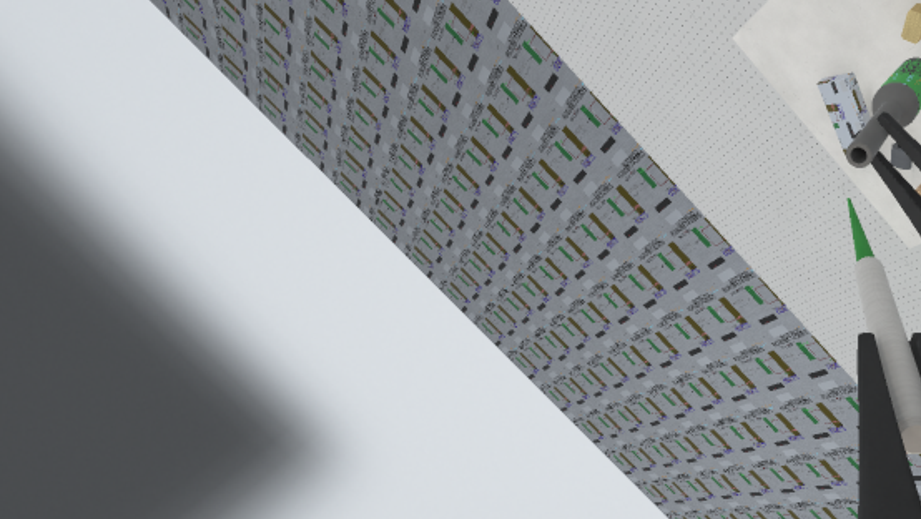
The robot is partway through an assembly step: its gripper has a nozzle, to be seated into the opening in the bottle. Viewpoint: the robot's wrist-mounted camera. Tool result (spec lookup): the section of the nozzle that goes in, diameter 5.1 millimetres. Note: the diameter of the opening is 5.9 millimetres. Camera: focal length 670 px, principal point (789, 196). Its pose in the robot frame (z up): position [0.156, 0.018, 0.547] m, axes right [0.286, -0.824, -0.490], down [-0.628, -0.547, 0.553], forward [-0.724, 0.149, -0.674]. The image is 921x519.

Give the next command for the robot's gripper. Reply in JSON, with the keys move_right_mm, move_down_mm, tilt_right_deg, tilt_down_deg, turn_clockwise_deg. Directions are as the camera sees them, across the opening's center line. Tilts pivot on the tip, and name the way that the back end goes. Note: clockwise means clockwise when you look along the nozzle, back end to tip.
{"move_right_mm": -2.7, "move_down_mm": -6.5, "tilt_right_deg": -20, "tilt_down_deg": 6, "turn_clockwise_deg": 0}

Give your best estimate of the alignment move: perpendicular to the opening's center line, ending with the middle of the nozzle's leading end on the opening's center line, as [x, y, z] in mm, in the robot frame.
[4.5, 5.3, -1.0]

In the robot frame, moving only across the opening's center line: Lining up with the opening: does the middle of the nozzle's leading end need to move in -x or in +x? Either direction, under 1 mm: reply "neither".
+x

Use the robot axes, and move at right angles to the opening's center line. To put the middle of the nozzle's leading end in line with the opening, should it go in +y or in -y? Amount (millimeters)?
+y, 5 mm

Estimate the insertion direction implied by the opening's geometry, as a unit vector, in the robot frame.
[-0.29, 0.06, -0.95]

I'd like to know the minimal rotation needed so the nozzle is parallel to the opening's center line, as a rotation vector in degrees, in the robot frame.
[-15, -14, 3]
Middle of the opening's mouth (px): (858, 155)
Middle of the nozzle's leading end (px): (848, 199)
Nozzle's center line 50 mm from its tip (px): (866, 262)
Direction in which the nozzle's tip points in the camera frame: [-0.01, -0.31, 0.95]
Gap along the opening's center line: 23 mm
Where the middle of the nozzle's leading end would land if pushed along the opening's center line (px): (865, 173)
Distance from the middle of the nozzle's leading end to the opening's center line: 7 mm
